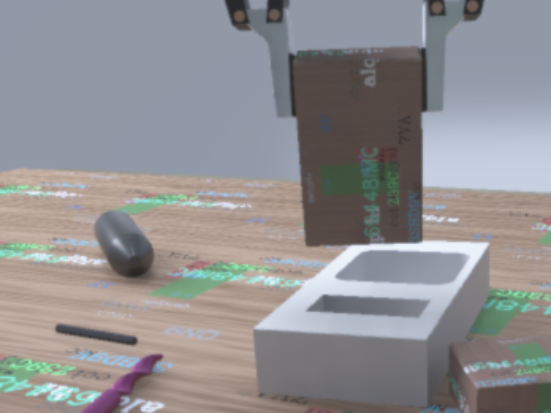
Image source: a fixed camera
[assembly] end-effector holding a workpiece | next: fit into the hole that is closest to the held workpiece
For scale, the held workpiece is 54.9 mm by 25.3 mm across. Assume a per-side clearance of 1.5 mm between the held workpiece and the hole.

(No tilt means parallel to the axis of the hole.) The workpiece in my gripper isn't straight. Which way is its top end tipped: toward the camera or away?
Toward the camera.
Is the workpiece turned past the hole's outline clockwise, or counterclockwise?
counterclockwise
